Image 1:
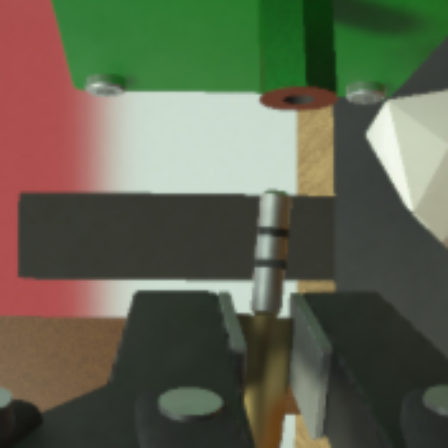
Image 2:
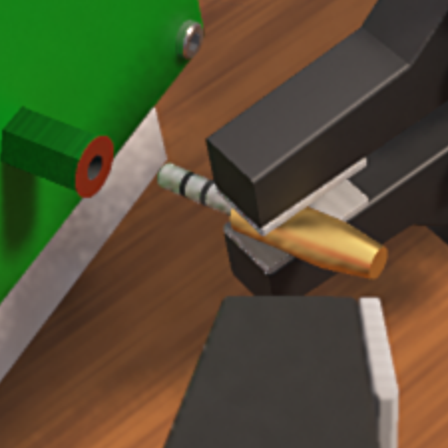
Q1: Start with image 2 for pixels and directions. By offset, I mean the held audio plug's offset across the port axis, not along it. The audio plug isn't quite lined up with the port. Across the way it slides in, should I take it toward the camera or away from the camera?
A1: away
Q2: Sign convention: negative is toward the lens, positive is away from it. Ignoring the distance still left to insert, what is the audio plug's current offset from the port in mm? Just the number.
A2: -2.0
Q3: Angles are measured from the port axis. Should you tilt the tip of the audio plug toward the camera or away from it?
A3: toward
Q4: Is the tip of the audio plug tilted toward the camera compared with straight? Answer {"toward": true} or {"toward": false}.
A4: {"toward": false}
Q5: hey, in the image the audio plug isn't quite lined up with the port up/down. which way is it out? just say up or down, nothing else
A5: up
